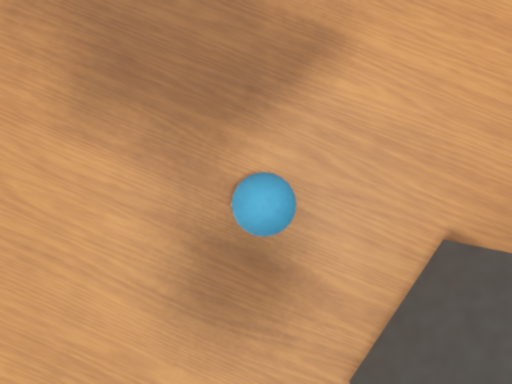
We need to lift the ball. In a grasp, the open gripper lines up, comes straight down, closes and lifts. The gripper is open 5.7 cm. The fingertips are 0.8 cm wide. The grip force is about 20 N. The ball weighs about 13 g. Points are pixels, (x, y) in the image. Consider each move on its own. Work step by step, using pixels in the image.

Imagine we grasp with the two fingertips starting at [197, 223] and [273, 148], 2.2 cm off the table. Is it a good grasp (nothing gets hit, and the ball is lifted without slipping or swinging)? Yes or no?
Way in: clear.
The fingers overlap it by 0.6 cm from their tips.
They only catch its edge, so the first finger pushes it aside.
Answer: No

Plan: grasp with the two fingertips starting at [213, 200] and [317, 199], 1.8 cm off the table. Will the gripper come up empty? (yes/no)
Way in: clear.
The fingers overlap it by 1.7 cm from their tips.
Width at the pads: 3.4 cm
Once gripped, the pads press on it about 10° from head-on.
Weight: about 13 g
Center of mass: [263, 204], 0.2 cm horizontally from the middle of where it's gripped
The pads can hold that.
Answer: no
